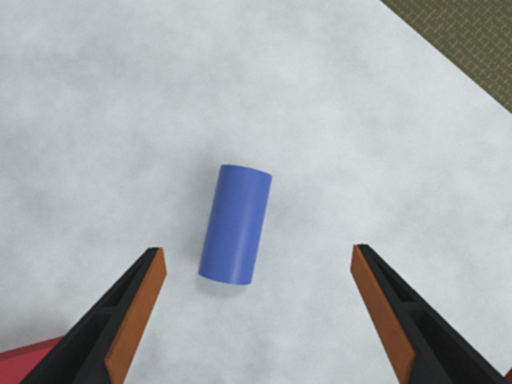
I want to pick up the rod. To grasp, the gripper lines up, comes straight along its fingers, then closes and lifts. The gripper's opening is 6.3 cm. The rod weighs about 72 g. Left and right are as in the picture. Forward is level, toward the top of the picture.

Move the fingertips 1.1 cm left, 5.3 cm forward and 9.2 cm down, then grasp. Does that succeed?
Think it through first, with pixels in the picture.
Open fingertips: (193, 161) and (289, 159)
Their height above the table: 3.4 cm
Way in: clear.
The fingers overlap it by 0.7 cm from their tips.
They meet a corner or a slope.
That's too steep for friction to hold.
Answer: No.

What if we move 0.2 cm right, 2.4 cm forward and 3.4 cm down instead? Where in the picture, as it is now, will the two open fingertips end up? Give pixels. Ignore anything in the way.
(193, 197) and (330, 195)

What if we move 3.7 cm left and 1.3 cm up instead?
(27, 265) and (239, 262)

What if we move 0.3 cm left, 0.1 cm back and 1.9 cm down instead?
(172, 256) and (329, 253)

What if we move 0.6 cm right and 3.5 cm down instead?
(201, 251) and (341, 249)

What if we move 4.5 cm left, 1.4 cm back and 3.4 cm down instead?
(85, 283) and (226, 281)

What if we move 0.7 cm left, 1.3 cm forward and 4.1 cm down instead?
(178, 221) and (310, 219)
